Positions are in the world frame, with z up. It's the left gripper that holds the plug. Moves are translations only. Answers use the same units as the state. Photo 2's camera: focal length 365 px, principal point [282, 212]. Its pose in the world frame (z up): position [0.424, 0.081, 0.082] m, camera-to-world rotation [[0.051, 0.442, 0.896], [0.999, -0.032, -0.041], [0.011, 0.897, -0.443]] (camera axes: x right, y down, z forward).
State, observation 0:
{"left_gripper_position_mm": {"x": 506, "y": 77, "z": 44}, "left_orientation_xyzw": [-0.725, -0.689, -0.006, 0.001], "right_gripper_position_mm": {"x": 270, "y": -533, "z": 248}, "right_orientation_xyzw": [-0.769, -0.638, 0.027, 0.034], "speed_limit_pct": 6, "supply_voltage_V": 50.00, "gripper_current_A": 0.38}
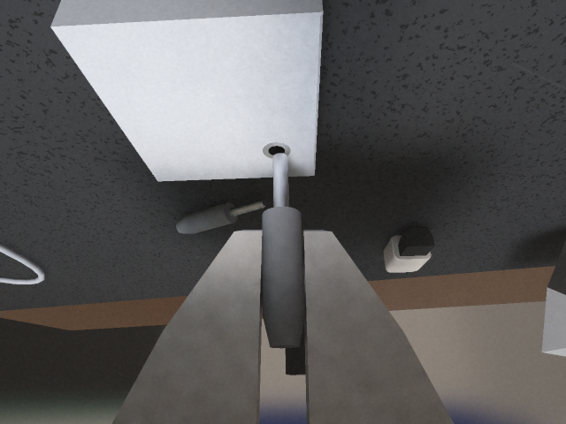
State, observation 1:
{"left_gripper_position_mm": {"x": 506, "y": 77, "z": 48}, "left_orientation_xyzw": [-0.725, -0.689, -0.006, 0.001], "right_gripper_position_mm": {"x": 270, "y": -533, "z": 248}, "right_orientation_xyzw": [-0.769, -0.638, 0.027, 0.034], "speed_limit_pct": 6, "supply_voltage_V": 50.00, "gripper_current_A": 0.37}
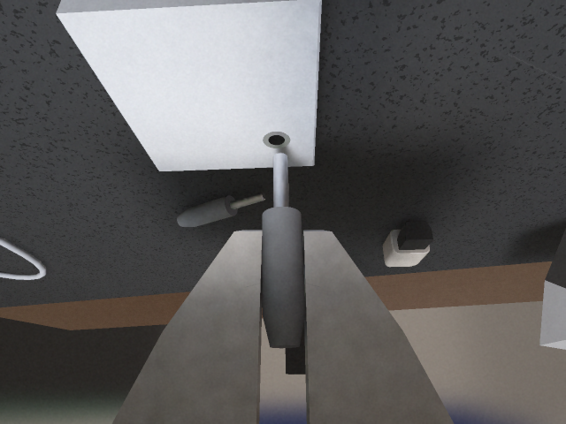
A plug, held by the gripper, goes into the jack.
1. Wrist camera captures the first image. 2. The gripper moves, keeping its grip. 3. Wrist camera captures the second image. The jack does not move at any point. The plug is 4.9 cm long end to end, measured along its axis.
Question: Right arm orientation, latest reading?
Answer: [-0.769, -0.638, 0.027, 0.034]
